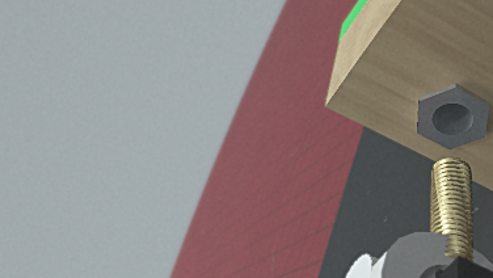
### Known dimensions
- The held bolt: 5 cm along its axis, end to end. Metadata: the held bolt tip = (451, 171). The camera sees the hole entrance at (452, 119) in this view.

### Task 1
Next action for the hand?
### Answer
It's lined up and straight, so slide it straight in.
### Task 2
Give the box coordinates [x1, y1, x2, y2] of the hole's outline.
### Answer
[432, 103, 472, 135]
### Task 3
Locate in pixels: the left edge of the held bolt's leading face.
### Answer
(432, 171)
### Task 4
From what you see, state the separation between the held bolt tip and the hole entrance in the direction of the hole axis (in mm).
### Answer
16 mm
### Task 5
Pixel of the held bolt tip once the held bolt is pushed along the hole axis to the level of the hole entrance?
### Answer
(451, 120)
